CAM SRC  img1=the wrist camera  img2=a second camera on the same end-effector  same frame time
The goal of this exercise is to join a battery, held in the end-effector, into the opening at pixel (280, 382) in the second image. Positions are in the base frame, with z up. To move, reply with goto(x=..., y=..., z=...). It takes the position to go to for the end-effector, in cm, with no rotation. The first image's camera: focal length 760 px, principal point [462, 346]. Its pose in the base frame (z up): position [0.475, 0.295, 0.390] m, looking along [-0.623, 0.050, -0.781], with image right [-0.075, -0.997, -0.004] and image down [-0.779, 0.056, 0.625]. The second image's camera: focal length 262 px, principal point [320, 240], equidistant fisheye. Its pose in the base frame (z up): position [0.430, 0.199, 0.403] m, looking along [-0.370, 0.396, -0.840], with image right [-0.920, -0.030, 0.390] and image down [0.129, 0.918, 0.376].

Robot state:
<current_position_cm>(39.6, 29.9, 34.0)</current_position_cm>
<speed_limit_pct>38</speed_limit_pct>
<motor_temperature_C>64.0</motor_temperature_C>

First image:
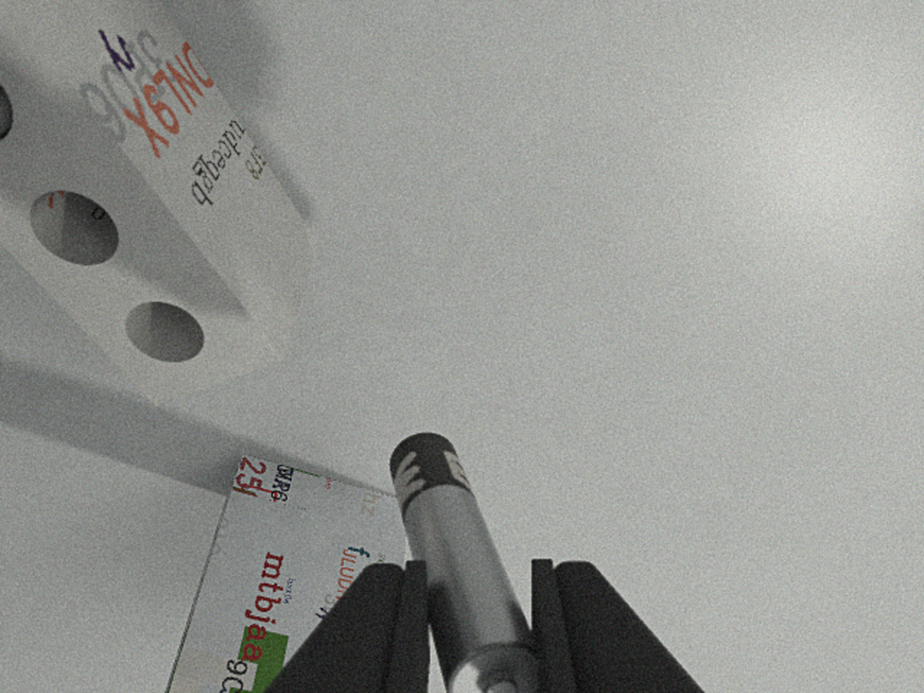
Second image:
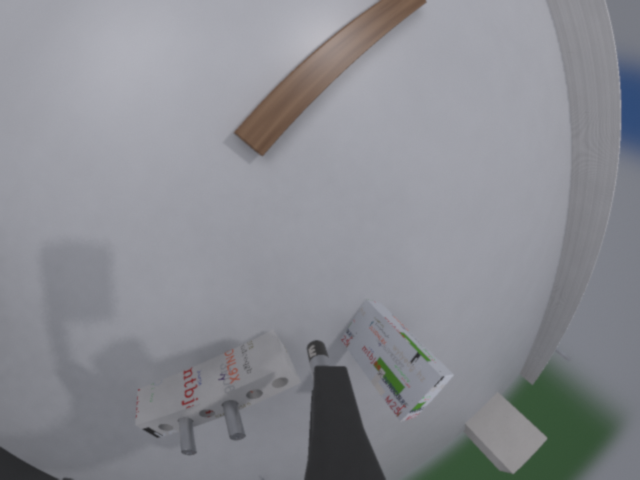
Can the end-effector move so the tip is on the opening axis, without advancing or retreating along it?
goto(x=41.7, y=33.6, z=34.0)

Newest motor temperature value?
64.0 C
